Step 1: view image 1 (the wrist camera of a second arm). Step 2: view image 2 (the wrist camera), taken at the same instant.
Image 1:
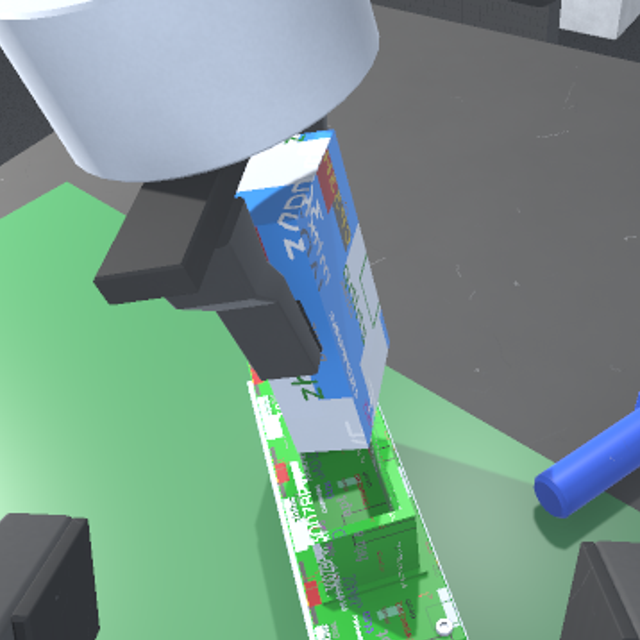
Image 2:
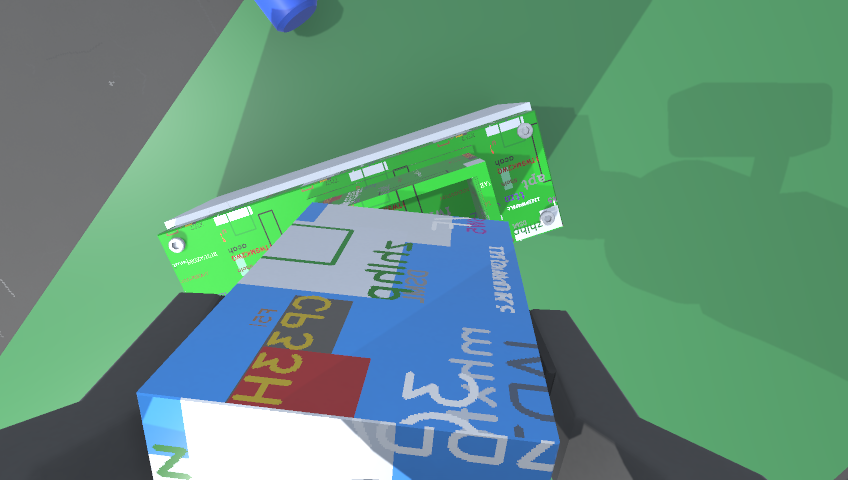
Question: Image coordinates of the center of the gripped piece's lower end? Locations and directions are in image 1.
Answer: [346, 394]
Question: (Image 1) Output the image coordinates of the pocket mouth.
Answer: [340, 455]
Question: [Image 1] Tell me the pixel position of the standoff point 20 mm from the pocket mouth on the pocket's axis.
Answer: [332, 414]
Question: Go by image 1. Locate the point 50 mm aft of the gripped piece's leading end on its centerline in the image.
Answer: [296, 239]
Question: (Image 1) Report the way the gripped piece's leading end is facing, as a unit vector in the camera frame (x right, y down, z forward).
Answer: [0.19, 0.72, 0.66]
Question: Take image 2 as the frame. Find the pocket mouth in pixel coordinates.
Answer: [407, 241]
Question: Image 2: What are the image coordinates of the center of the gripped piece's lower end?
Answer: [406, 249]
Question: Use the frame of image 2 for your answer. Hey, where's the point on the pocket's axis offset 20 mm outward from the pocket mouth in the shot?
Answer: [410, 260]
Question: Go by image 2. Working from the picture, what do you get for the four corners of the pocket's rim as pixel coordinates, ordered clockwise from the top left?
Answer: [312, 229], [477, 175], [499, 252], [341, 303]
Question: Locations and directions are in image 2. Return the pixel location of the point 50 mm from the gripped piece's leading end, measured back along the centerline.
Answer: [368, 388]
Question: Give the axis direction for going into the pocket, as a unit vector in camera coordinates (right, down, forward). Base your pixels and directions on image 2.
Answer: [-0.07, -0.25, 0.97]
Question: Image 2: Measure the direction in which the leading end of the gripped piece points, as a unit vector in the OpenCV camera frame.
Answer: [0.08, -0.39, 0.92]
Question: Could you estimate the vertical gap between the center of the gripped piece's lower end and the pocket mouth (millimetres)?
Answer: 27.3 mm
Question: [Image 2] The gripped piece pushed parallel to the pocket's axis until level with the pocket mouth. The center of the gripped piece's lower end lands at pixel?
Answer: [403, 224]
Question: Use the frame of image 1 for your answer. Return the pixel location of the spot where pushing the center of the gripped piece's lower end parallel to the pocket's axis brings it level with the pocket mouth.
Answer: [356, 452]
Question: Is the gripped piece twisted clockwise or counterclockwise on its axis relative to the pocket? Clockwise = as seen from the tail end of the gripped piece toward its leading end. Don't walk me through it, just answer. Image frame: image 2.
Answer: Clockwise
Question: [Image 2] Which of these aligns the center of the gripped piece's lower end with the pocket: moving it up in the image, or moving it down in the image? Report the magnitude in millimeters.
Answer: Down, 5.1 mm
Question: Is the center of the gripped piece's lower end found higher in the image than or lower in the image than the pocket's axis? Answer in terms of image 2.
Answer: Higher
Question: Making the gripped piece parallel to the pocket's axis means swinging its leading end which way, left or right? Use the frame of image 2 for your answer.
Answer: Left
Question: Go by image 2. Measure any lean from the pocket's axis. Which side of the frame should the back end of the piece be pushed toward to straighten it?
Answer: Right
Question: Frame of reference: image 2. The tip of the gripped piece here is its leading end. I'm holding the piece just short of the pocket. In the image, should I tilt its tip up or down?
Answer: Down
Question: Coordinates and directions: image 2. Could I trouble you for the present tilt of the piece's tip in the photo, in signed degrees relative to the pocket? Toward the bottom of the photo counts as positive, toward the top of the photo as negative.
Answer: -8°
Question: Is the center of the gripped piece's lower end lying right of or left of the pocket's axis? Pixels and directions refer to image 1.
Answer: Right
